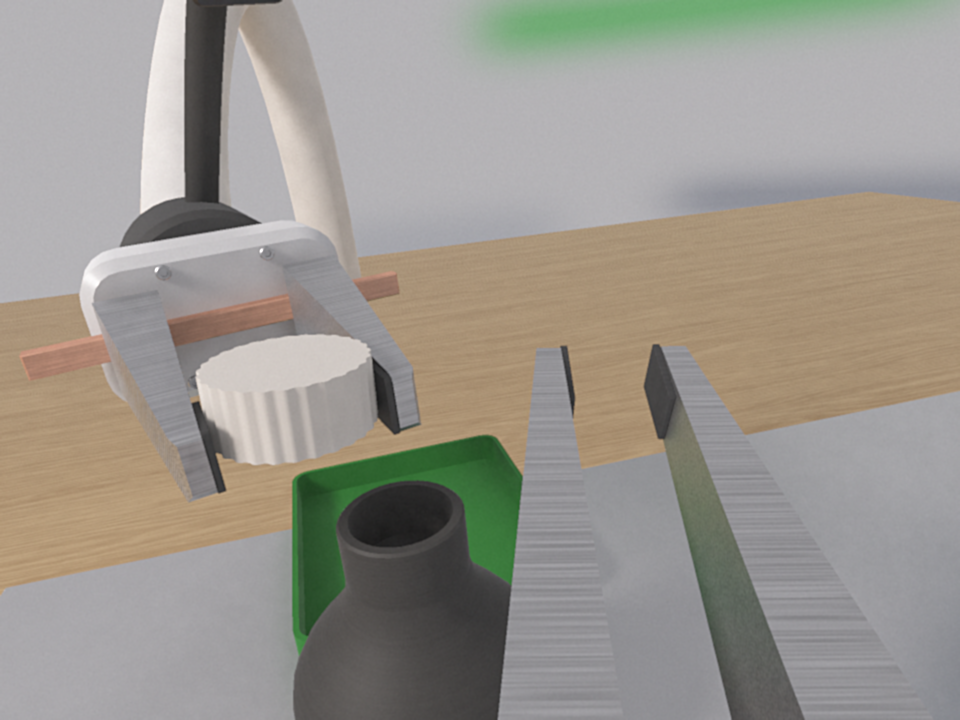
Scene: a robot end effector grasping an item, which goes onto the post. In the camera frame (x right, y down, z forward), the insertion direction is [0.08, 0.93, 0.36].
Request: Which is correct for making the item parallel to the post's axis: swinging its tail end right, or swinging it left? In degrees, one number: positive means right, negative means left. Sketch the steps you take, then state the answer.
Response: Leading end at [296, 424]
10 mm back along its center line: [290, 384]
If it were straight, that would be at [288, 385]
The difference has a component of 2.0 px right
At about 4.65 px/mm, that's 2.0 / 4.65 = 0.4 mm
Its tail end leans asin(0.4 / 10) = 2° that way, so its leading end points left
Answer: -2
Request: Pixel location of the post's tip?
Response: [400, 513]
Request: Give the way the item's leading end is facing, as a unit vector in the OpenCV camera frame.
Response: [0.04, 0.94, 0.34]
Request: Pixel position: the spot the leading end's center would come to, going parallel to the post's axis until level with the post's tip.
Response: [318, 532]
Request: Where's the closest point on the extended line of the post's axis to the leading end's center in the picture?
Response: [384, 408]
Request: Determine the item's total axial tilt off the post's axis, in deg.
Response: 3
